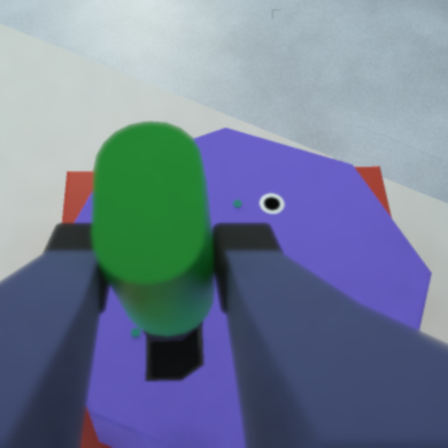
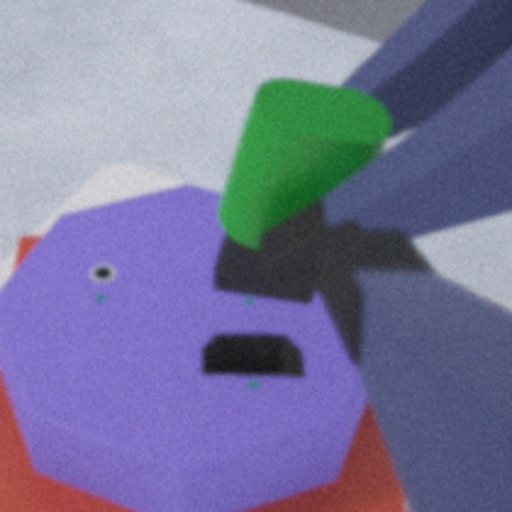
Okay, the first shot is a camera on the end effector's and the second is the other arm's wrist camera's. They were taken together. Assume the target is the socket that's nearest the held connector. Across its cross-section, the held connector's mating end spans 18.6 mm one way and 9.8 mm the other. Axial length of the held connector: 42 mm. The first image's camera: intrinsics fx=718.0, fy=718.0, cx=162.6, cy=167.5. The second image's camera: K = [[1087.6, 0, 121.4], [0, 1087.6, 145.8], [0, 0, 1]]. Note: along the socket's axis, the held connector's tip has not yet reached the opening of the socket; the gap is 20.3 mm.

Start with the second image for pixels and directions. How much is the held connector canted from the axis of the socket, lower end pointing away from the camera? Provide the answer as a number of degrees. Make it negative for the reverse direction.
3
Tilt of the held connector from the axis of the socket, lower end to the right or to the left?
Left
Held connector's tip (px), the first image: (175, 290)
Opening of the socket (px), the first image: (174, 332)
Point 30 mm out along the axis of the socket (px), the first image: (172, 259)
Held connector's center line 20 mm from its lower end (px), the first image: (164, 254)
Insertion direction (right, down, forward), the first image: [0.03, 0.60, 0.80]
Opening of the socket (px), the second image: (252, 354)
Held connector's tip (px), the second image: (260, 279)
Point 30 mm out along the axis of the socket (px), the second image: (259, 242)
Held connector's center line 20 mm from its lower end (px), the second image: (287, 205)
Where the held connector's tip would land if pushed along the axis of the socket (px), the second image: (256, 352)
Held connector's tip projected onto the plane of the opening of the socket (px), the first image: (176, 336)
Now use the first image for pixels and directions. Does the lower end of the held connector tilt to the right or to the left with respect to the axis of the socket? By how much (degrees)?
4 deg right
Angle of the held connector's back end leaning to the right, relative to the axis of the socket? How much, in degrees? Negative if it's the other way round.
-4
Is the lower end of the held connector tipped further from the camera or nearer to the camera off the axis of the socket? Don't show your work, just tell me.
Further
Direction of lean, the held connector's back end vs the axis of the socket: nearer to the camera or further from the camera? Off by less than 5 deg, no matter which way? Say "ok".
Nearer
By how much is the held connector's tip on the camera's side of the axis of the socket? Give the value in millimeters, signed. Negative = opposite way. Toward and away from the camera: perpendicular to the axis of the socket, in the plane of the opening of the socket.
1
